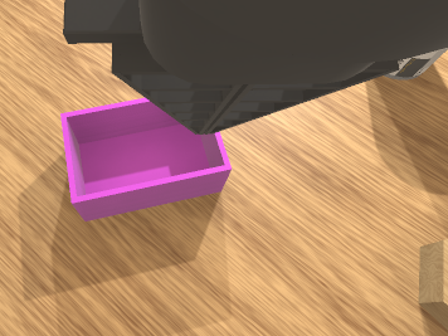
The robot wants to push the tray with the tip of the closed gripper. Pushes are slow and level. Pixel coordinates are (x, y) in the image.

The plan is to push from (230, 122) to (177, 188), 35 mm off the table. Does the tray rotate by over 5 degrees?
Yes.

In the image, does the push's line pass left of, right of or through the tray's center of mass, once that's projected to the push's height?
Right of it

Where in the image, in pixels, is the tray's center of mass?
(144, 157)

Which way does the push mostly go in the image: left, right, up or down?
down
